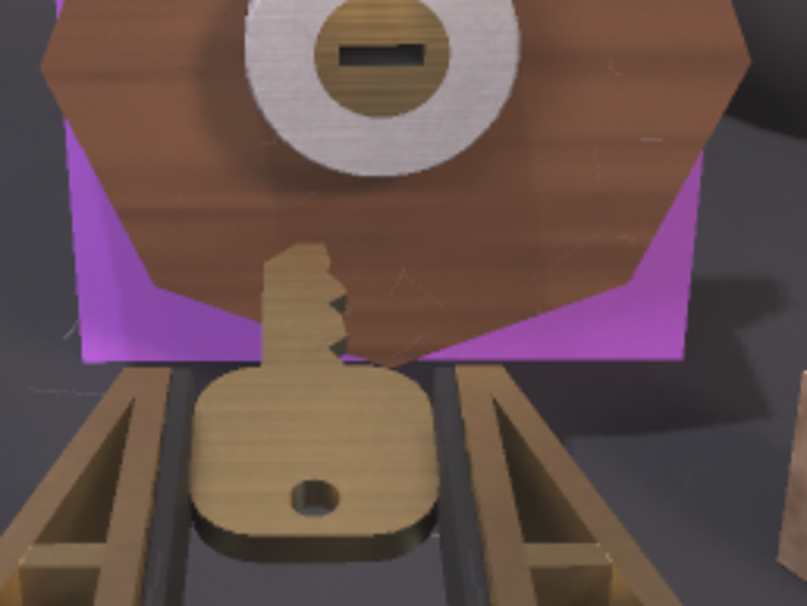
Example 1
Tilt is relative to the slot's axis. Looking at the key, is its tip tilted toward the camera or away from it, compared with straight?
toward

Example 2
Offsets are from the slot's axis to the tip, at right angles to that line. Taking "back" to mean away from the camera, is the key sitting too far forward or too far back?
too far back

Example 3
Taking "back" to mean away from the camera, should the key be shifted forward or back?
forward

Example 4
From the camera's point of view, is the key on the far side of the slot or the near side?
The far side

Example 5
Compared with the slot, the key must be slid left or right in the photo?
Right
